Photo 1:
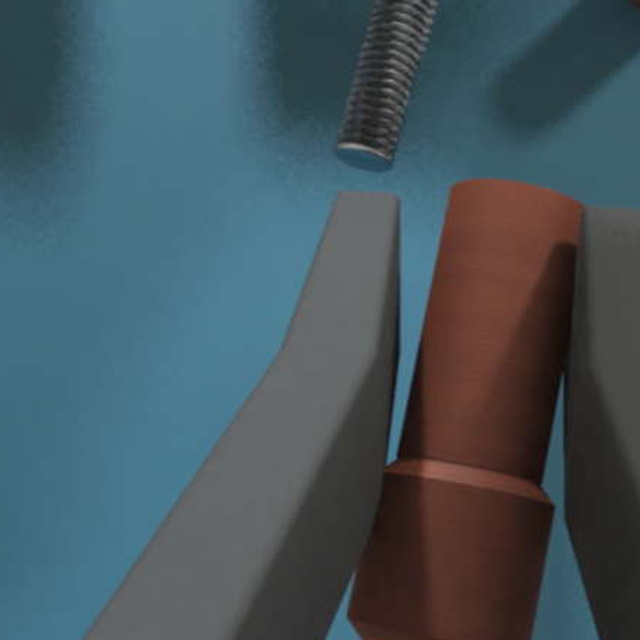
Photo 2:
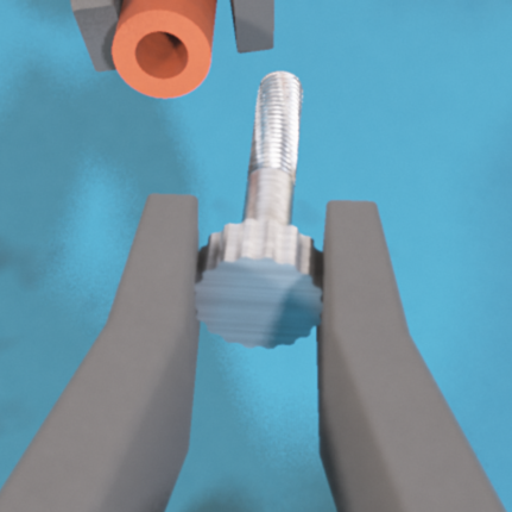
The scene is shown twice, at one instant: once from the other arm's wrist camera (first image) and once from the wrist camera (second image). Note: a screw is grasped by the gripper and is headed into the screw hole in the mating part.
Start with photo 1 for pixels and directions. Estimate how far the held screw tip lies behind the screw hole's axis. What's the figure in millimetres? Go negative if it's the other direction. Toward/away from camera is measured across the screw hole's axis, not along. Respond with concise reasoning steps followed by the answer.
Photo 1: tip at (362, 160), screw hole at (520, 204)
Photo 2: tip at (280, 89), screw hole at (161, 55)
Let g be the gap along the axis, d the offset away from photo 1's camera, and s the offset to the right in photo 1
s ≈ -15.1 mm
In photo 1 it looks 1.2 mm out along the axis: 0.96 g - 0.28 d - 0.02 s = 1.2
In photo 2 it looks 1.2 mm out along the axis: 0.51 g + 0.8 d + 0.32 s = 1.2
Solving: g = 2.6 mm, d = 5.9 mm
Final answer: +5.9

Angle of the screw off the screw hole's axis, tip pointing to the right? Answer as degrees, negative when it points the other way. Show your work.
Tip at (362, 160)
10 mm back along its center line: (389, 65)
If it were straight, that would be at (383, 61)
The difference has a component of 6.5 px to the right
At about 10.54 px/mm, that's 6.5 / 10.54 = 0.6 mm
Its back end leans asin(0.6 / 10) = 3° that way, so its tip points to the left
Final answer: -3

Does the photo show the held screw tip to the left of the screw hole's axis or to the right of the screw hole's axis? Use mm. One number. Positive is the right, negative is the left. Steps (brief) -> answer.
Tip at (362, 160), screw hole at (520, 204)
Gap along the axis ≈ 2.6 mm
Pushed straight in, it lands at (356, 186)
Its miss has a component of 164.1 px to the left
Scale that way ≈ 10.85 px/mm
Offset = 164.1 / 10.85 = 15.1 mm
Final answer: -15.1

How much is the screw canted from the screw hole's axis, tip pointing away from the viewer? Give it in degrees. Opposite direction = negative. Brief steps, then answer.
Tip at (362, 160)
10 mm back along its center line: (389, 65)
If it were straight, that would be at (383, 61)
The difference has a component of 1.8 px away from the viewer
At about 3.87 px/mm, that's 1.8 / 3.87 = 0.5 mm
Its back end leans asin(0.5 / 10) = 3° that way, so its tip points toward the viewer
Final answer: -3
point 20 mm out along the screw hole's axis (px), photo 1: (559, 0)
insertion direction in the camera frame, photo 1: [-0.18, 0.97, -0.15]
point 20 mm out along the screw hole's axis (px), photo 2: (146, 141)
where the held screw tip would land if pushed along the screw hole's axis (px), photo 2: (281, 78)
